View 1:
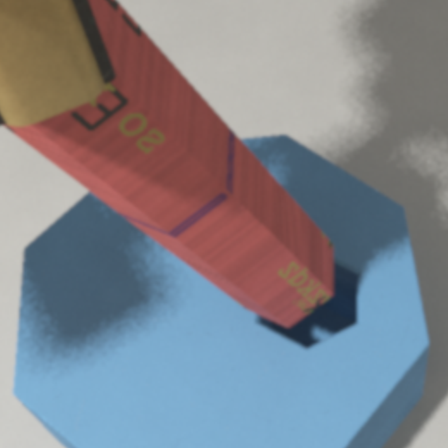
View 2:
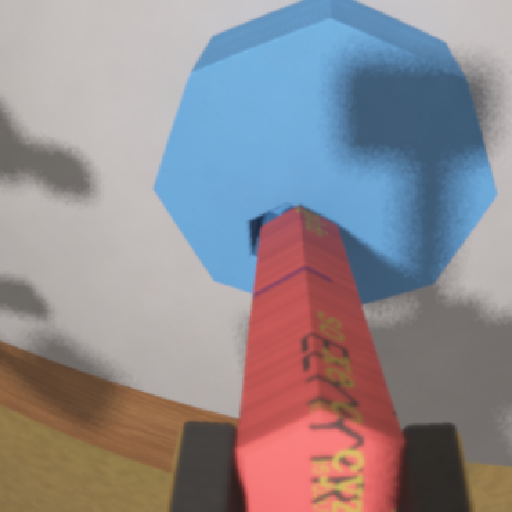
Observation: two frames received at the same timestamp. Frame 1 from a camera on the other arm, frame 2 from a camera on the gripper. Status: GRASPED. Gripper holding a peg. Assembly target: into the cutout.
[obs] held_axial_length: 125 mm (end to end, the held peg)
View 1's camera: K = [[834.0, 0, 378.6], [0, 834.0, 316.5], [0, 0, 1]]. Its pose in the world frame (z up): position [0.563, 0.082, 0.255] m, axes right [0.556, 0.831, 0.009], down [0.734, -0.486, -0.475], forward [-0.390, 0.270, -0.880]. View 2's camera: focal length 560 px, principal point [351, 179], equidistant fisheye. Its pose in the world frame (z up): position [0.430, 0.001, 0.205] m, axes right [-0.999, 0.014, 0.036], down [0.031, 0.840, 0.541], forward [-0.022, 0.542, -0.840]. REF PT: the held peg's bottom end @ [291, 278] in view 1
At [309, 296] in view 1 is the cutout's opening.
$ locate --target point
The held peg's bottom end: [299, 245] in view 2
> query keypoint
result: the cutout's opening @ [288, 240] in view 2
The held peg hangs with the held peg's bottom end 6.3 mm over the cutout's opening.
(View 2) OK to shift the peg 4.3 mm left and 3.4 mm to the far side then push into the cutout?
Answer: No. Swing the peg's tail end 2 degrees left and 20 degrees to the far side, pivoting on its tip. Then make that move, and push it straight in.
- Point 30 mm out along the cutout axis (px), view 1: [301, 240]
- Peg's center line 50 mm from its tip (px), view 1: [203, 198]
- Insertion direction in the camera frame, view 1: [-0.01, 0.47, 0.88]
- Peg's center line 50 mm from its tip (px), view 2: [304, 303]
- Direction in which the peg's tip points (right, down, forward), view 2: [-0.11, -0.22, 0.97]
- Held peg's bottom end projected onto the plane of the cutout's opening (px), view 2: [300, 234]
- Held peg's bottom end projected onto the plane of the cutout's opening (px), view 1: [292, 289]
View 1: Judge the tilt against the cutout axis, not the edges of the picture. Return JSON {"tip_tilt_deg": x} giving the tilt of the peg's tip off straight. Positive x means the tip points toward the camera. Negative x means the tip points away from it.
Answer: {"tip_tilt_deg": -4}
